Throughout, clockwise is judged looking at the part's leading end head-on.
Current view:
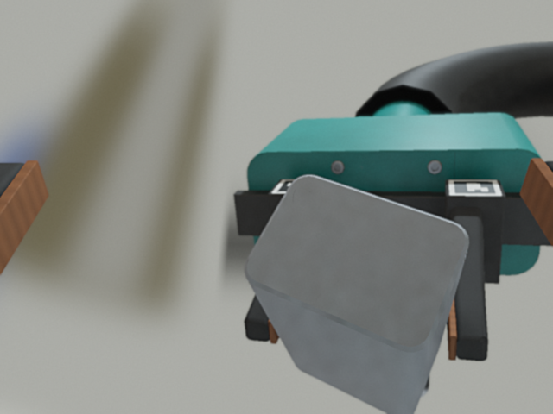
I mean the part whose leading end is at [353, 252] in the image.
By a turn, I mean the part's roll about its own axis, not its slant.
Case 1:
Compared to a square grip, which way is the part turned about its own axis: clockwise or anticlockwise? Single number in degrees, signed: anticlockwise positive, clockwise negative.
-19
